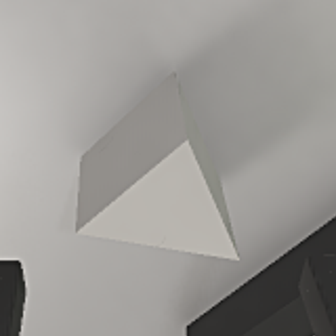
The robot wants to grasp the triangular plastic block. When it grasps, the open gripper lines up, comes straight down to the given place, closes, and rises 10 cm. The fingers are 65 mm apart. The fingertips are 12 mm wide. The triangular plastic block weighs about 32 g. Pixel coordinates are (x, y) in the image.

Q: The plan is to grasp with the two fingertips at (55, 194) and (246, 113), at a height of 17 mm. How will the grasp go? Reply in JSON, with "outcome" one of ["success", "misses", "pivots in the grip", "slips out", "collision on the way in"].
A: {"outcome": "success"}
